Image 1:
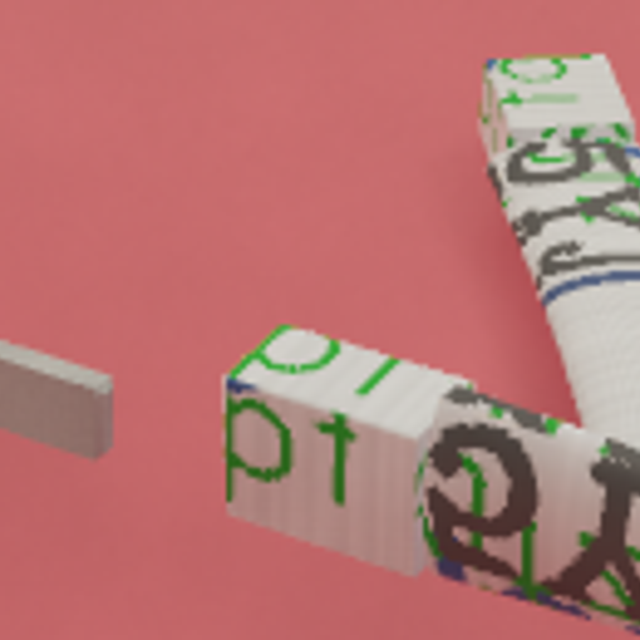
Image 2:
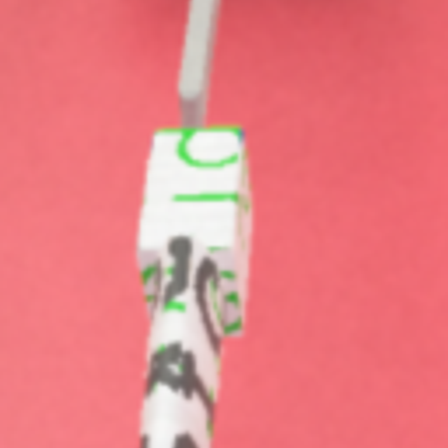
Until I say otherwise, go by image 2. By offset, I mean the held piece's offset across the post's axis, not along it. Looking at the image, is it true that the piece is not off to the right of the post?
No
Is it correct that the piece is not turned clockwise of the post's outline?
Yes
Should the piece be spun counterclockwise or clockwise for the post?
Clockwise
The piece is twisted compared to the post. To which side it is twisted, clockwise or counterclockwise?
Counterclockwise
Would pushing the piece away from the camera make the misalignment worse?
No
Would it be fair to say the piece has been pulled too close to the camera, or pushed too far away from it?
pulled
